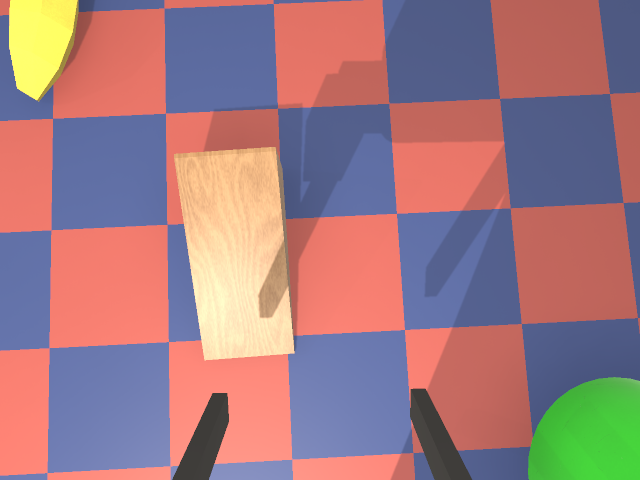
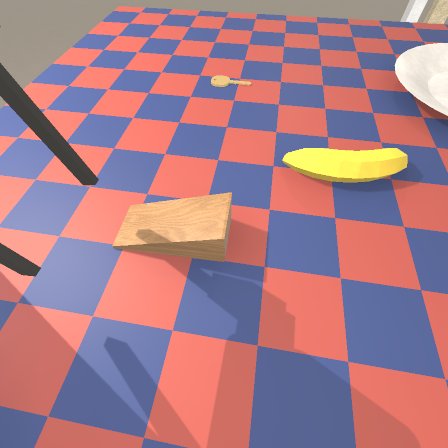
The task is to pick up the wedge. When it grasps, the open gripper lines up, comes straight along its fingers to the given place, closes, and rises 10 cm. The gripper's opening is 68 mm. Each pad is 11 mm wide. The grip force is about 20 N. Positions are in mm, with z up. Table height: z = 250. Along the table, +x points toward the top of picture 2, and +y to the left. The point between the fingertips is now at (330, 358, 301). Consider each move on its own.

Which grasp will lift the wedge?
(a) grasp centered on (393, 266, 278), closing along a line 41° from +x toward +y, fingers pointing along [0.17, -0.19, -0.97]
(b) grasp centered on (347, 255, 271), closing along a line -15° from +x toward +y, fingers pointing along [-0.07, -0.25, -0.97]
(b)
